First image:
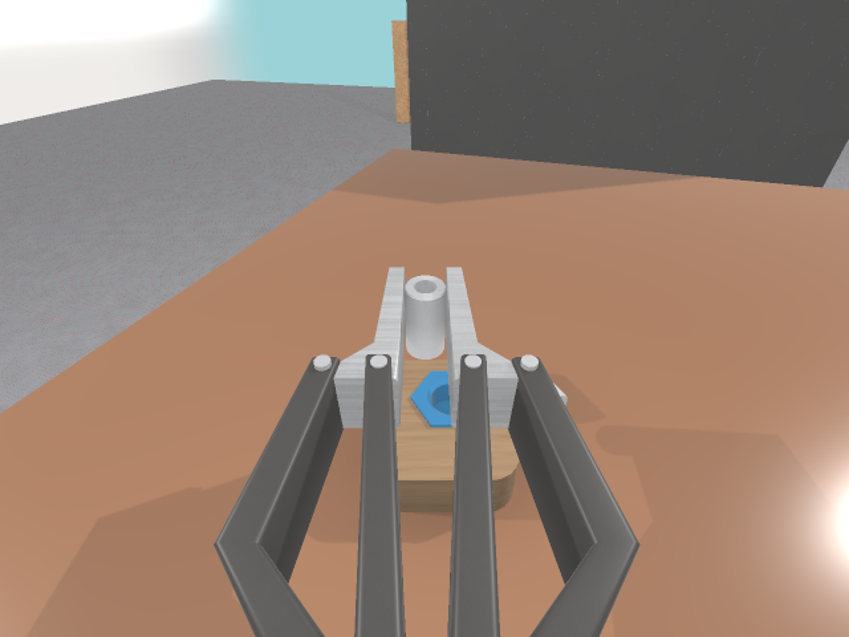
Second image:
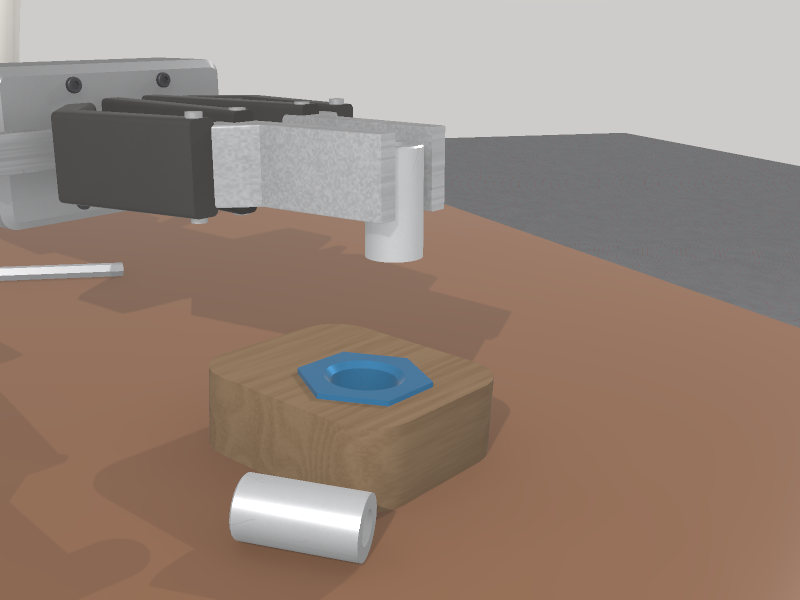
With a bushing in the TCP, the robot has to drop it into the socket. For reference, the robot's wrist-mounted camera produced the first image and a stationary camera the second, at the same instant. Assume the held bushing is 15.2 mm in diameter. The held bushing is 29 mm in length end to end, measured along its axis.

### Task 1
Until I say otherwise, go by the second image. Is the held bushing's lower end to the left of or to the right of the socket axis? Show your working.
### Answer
Bottom at [394, 255], socket at [364, 374]
Gap along the axis ≈ 30.0 mm
Pushed straight in, it lands at [388, 363]
Its miss has a component of 23.4 px to the right
Scale that way ≈ 3.77 px/mm
Offset = 23.4 / 3.77 = 6.2 mm
Answer: right
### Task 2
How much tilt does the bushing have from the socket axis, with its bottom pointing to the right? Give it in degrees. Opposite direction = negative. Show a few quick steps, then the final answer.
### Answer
Bottom at [394, 255]
10 mm back along its center line: [394, 217]
If it were straight, that would be at [396, 218]
The difference has a component of 1.9 px to the left
At about 3.88 px/mm, that's 1.9 / 3.88 = 0.5 mm
Its rear end leans asin(0.5 / 10) = 3° that way, so its bottom points to the right
Answer: +3
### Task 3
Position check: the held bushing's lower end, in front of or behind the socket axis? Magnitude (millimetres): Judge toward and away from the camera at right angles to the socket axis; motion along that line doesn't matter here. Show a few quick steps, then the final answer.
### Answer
The second image: bottom at [394, 255], socket at [364, 374]
The first image: bottom at [425, 345], socket at [451, 396]
Let g be the gap along the axis, d the offset away from the second image's camera, and s the offset to the right in the second image
s ≈ 6.2 mm
In the second image it looks 31.3 mm out along the axis: 0.93 g + 0.36 d = 31.3
In the first image it looks 19.1 mm out along the axis: 0.67 g - 0.5 d + 0.54 s = 19.1
Solving: g = 30.2 mm, d = 9.0 mm
Answer: 9.0 mm behind
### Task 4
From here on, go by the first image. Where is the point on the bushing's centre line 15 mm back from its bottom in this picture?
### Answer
[425, 317]
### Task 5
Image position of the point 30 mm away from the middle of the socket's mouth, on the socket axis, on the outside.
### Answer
[452, 344]
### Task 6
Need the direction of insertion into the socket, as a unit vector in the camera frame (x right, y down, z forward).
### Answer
[0.02, 0.81, 0.59]
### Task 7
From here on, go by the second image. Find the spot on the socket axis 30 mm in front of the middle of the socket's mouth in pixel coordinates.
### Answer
[369, 263]
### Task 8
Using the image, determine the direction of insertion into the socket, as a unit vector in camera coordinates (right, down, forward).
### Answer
[-0.05, 0.96, 0.29]
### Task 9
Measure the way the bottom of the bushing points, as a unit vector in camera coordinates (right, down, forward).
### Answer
[0.00, 0.96, 0.28]
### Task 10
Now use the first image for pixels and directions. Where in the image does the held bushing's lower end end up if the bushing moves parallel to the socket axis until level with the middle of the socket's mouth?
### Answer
[426, 397]
